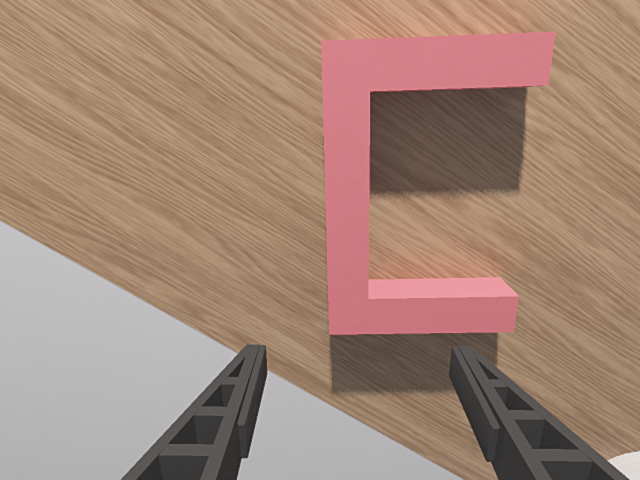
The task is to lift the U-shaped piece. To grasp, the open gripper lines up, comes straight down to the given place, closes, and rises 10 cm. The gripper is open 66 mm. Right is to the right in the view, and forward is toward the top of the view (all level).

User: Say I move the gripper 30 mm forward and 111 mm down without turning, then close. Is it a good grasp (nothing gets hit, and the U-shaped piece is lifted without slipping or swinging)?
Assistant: Yes.
